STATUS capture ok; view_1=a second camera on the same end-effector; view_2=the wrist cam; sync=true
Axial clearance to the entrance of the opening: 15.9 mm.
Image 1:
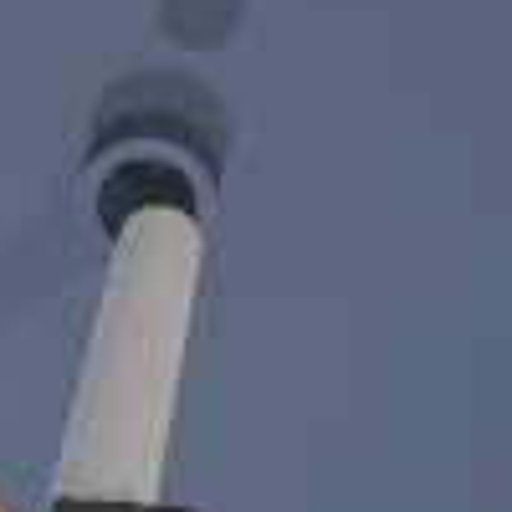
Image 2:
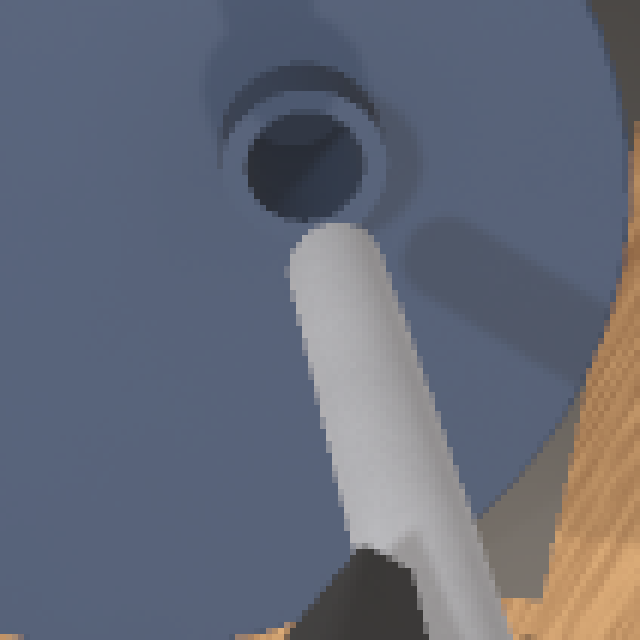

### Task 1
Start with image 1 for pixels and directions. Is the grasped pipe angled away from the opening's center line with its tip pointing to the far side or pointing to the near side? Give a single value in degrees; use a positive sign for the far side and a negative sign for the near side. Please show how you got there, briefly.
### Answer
If it were straight, the grasped pipe would be seen about 27° from end-on
It's seen about 25° from end-on
Its tail end leans 27 - 25 = 2° to the near side, so its tip points to the far side
=> 2

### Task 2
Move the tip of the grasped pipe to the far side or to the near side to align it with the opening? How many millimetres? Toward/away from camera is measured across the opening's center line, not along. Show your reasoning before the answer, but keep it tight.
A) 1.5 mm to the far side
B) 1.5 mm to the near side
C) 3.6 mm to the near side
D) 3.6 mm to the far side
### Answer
Image 1: tip at (160, 245), opening at (146, 205)
Image 2: tip at (336, 268), opening at (305, 167)
Let g be the gap along the axis, d the offset away from image 1's camera, and s the offset to the right in image 1
s ≈ 2.0 mm
In image 1 it looks 3.6 mm out along the axis: 0.43 g + 0.9 d - 0.01 s = 3.6
In image 2 it looks 9.2 mm out along the axis: 0.35 g - 0.63 d + 0.69 s = 9.2
Solving: g = 15.9 mm, d = -3.6 mm
=> D
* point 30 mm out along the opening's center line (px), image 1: (125, 342)
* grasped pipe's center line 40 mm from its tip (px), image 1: (114, 448)
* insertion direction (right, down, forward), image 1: [0.09, -0.63, 0.77]
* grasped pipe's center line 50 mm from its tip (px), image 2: (416, 547)
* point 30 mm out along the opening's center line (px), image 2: (325, 295)
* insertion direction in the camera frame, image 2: [-0.10, -0.58, 0.81]
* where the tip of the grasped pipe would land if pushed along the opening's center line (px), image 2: (324, 202)
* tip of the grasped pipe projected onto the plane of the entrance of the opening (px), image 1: (169, 178)
